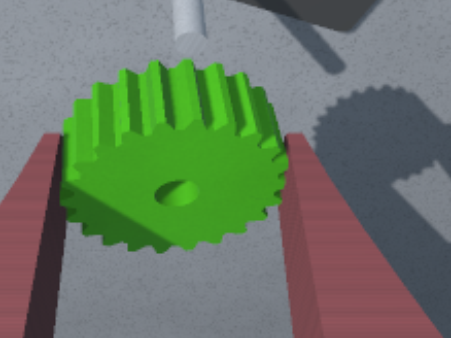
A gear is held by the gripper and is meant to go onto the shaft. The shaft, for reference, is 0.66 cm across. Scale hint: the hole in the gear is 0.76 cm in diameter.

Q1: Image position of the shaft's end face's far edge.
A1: (191, 54)
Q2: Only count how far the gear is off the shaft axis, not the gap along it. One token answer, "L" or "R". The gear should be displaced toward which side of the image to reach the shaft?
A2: R
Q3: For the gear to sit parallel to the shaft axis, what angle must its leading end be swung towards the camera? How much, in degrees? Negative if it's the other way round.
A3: 1
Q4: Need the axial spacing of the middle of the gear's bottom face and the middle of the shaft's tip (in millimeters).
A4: 20.4 mm
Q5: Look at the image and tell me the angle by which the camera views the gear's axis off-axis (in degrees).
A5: 53°
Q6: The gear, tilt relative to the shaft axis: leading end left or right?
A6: Left
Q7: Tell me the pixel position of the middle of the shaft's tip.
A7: (191, 43)
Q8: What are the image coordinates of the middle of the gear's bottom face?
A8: (169, 132)
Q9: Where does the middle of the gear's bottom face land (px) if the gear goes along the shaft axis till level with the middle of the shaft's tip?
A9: (165, 49)
